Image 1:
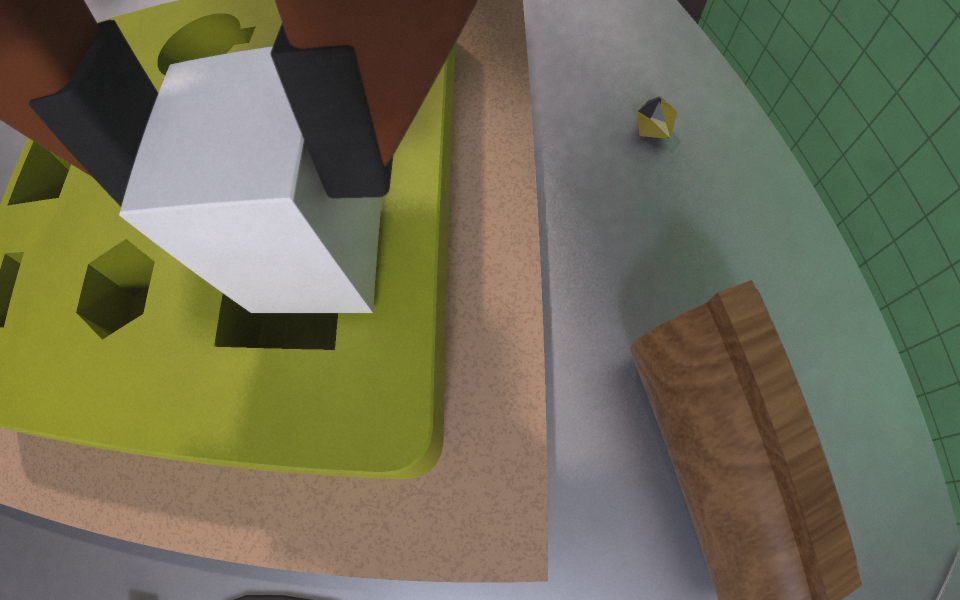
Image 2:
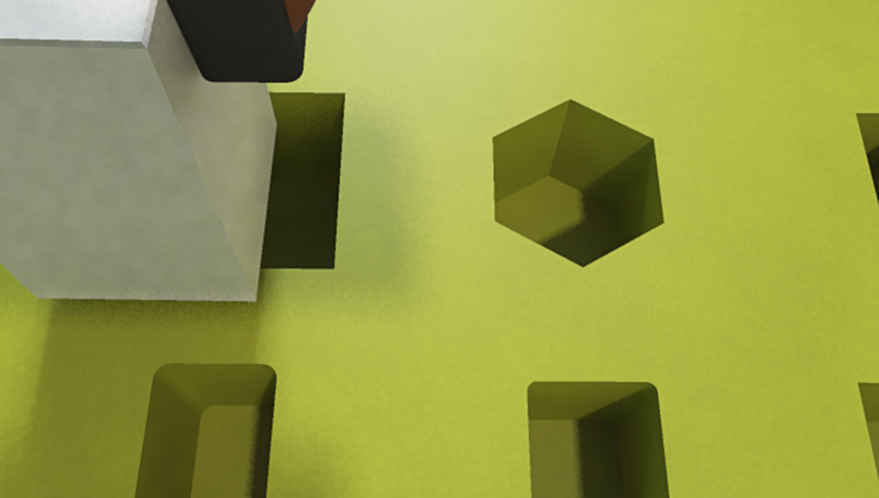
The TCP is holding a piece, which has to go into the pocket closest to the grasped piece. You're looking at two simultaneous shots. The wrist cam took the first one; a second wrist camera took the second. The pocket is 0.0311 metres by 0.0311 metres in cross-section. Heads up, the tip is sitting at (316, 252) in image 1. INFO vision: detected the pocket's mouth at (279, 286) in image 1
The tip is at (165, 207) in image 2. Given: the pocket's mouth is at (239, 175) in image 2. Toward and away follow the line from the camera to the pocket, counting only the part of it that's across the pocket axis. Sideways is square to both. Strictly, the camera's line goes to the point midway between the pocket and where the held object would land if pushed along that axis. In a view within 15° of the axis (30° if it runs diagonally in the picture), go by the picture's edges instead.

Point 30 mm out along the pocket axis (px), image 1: (228, 226)
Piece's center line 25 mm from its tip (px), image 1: (279, 203)
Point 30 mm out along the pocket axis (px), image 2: (186, 53)
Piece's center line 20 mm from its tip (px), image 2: (121, 127)
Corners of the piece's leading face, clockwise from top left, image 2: (83, 121), (277, 125), (256, 302), (38, 299)
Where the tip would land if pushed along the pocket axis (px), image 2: (171, 216)
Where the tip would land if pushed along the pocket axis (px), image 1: (320, 258)
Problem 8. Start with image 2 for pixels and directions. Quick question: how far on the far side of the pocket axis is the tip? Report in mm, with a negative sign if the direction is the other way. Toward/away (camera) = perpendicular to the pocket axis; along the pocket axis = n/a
-1
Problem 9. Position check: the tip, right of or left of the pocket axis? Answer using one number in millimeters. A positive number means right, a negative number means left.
-12
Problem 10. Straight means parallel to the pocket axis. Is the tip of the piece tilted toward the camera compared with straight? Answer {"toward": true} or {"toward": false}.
{"toward": true}
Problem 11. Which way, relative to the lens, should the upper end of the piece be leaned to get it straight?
Toward the lens
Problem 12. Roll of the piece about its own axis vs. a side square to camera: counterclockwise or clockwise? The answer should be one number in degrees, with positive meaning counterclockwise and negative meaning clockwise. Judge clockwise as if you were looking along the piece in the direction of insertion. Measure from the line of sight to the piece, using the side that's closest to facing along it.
-32
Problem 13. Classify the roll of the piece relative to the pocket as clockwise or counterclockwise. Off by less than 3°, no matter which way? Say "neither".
neither
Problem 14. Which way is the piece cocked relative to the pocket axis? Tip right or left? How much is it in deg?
2° left
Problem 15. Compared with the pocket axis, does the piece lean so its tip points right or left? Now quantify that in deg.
2° left
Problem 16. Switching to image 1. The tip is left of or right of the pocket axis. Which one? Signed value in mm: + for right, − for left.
+12
